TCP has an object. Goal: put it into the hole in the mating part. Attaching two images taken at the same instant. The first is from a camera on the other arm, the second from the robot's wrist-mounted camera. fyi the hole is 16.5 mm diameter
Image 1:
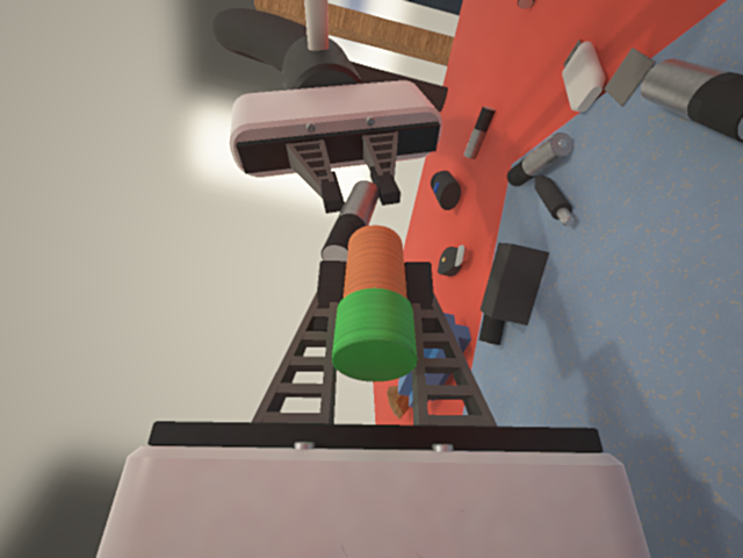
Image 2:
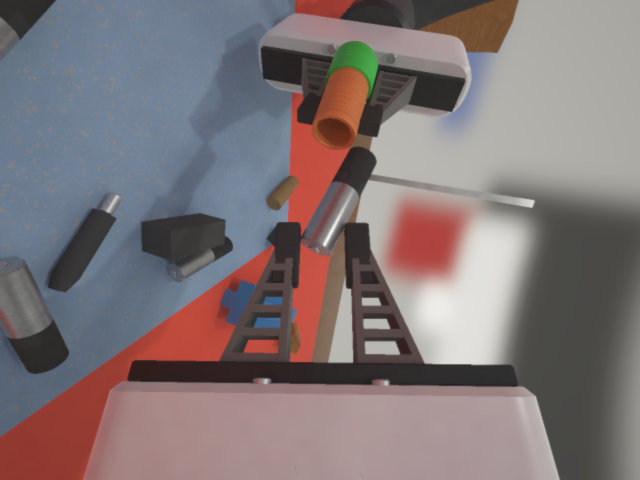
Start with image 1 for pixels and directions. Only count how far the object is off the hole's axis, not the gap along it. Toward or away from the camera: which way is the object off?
Away from the camera
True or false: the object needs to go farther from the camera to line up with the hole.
False
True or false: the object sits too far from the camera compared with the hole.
True
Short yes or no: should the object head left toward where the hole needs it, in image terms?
No
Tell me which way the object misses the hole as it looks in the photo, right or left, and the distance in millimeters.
Left, 14 millimeters
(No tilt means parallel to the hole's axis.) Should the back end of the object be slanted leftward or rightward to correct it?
It should be slanted leftward.
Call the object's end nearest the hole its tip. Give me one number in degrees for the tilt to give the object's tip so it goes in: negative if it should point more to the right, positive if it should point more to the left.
-11°
